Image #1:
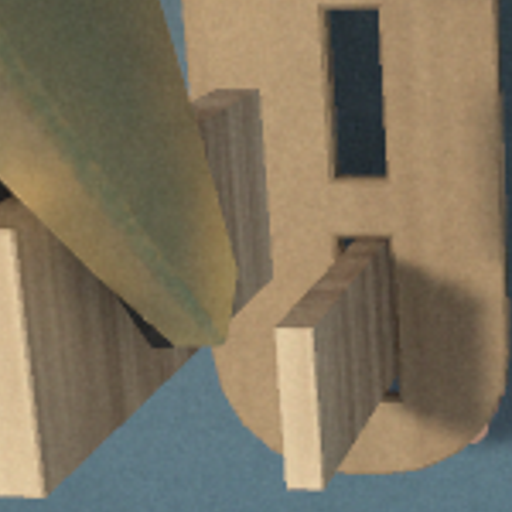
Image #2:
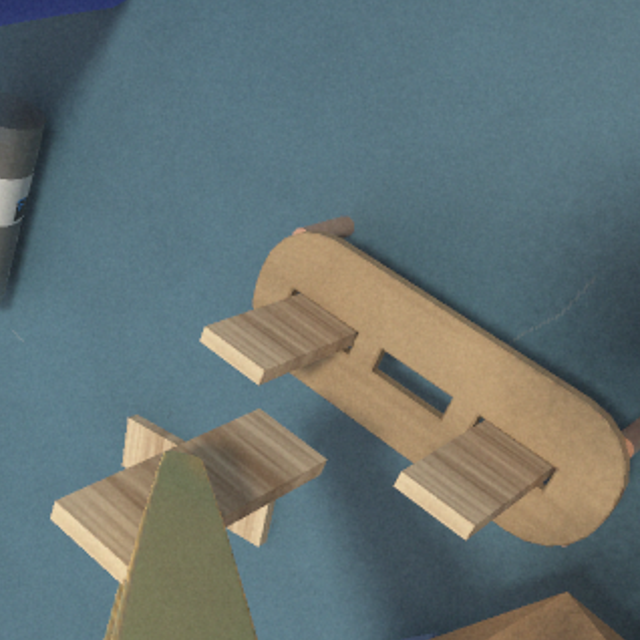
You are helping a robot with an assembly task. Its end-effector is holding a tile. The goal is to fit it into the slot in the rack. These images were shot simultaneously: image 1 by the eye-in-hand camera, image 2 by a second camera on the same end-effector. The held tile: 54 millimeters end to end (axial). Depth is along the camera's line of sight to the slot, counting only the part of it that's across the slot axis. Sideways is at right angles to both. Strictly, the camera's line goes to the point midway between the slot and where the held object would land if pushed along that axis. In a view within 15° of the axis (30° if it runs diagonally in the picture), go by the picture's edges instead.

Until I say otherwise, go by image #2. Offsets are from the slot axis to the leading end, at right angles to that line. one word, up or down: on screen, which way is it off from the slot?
up
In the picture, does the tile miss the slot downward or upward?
It misses upward in the picture.
